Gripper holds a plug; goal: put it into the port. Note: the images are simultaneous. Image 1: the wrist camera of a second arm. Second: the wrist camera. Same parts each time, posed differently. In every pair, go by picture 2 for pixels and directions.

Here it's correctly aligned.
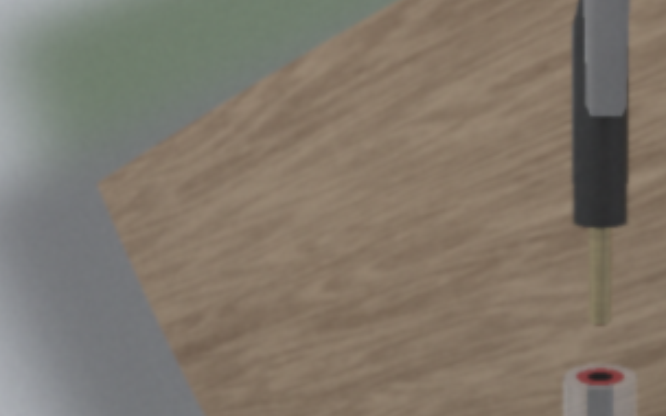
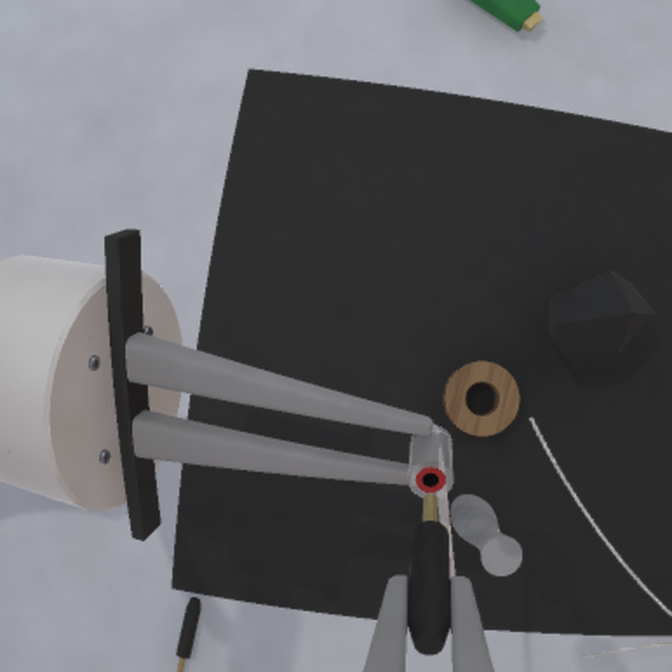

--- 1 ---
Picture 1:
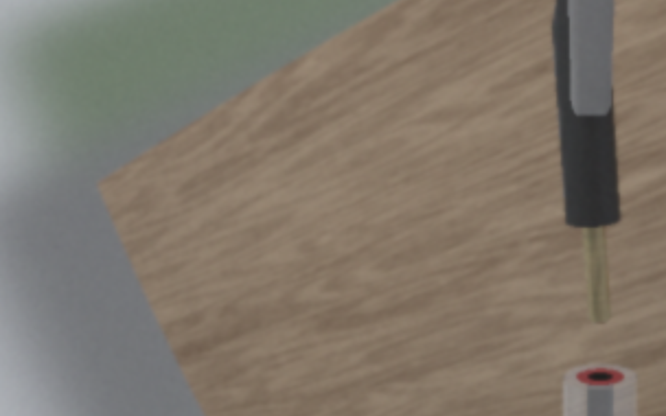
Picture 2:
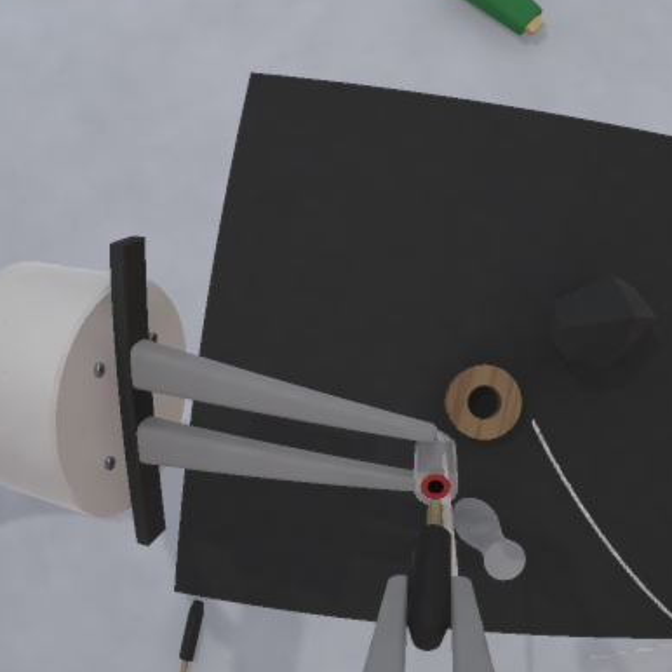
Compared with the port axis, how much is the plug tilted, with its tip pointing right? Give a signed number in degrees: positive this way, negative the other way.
+2
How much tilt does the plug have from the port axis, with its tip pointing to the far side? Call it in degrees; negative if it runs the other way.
+4
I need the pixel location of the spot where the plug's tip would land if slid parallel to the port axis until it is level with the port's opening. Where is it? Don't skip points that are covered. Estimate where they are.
(435, 486)
